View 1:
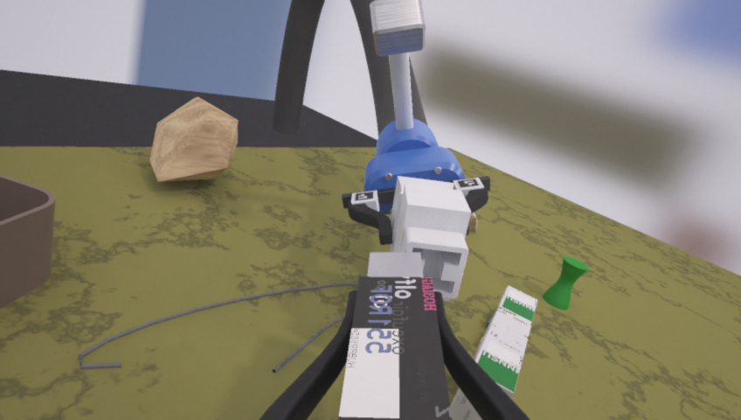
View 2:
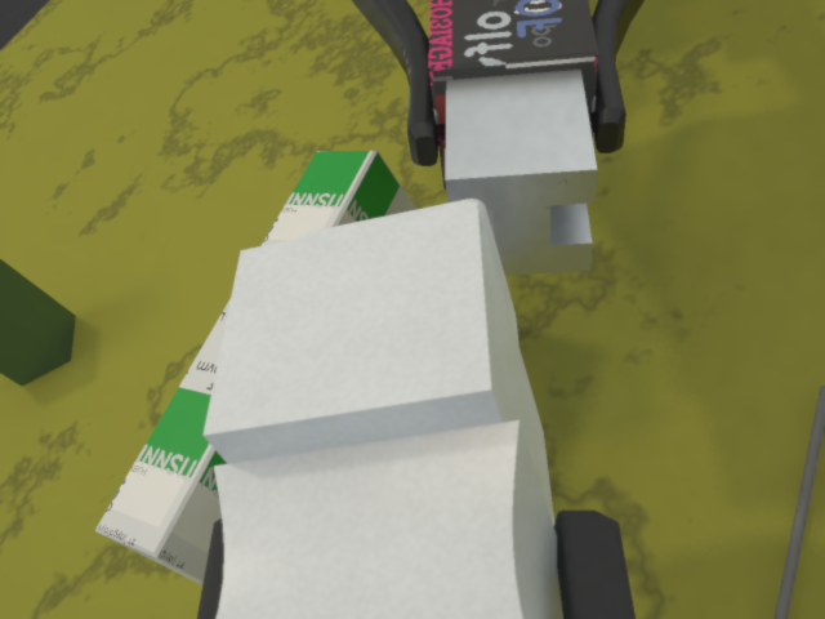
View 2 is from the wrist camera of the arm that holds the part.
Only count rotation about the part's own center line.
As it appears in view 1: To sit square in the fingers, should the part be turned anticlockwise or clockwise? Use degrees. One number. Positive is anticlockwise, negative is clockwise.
15
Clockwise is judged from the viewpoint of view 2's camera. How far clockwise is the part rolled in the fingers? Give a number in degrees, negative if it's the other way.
-15
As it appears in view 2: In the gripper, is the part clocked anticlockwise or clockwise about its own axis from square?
anticlockwise
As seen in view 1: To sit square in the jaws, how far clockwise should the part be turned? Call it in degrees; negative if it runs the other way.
-15
